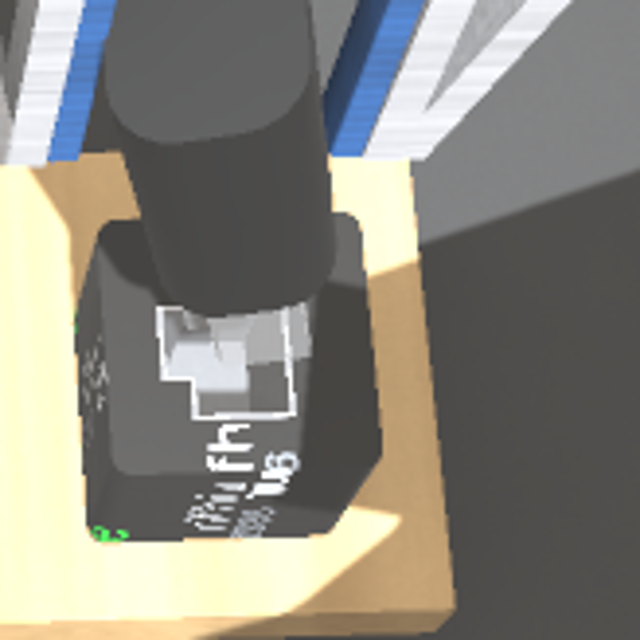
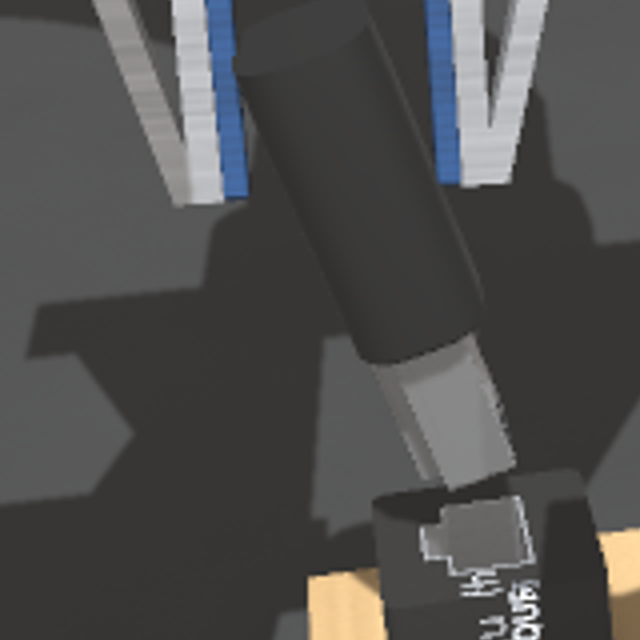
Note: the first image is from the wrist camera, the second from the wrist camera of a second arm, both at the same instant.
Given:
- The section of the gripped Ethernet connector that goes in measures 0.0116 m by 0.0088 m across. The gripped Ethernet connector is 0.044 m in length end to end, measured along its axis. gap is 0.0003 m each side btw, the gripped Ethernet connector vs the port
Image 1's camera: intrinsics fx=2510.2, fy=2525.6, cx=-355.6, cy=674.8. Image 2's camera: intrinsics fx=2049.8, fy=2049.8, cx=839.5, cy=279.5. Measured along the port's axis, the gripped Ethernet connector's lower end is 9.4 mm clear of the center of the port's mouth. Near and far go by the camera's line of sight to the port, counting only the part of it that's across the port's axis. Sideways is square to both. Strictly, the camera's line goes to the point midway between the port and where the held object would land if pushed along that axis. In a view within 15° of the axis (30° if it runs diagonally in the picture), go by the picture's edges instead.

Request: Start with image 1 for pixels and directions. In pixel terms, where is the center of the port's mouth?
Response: (238, 341)

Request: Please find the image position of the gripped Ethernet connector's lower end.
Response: (259, 290)

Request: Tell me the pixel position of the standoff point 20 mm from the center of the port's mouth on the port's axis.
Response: (287, 231)

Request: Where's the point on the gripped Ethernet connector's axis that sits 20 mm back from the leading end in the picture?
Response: (237, 185)

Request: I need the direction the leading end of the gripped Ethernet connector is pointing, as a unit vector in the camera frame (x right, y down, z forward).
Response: [0.30, 0.22, 0.93]

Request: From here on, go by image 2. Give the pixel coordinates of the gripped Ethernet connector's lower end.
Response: (477, 449)

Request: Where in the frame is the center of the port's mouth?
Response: (486, 534)

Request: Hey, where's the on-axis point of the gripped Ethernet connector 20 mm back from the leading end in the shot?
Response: (401, 273)

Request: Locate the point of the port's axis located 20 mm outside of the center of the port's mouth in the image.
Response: (466, 350)

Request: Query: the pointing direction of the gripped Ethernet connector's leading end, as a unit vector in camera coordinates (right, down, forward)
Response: [0.26, 0.84, 0.48]

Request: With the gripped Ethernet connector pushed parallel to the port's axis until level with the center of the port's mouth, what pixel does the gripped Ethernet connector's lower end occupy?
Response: (485, 534)

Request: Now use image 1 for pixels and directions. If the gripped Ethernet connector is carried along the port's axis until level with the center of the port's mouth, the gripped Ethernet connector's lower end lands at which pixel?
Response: (237, 339)

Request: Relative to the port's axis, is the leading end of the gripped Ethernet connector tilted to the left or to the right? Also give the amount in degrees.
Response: 12° right

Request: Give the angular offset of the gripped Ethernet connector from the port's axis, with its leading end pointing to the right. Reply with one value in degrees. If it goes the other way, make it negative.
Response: 12

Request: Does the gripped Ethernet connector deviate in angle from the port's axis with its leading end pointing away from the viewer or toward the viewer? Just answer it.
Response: away

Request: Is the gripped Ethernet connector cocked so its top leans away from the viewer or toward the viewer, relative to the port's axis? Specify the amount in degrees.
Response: 8° toward

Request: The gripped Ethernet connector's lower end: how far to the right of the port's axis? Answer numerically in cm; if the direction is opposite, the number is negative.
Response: -0.01

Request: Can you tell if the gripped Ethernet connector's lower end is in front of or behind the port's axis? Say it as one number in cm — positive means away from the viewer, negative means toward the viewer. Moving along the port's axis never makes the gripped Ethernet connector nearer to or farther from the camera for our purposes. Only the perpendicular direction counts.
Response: 0.01

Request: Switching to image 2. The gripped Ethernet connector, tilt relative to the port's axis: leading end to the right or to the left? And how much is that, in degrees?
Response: 15° right

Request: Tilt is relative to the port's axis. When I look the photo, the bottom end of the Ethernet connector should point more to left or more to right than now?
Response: left
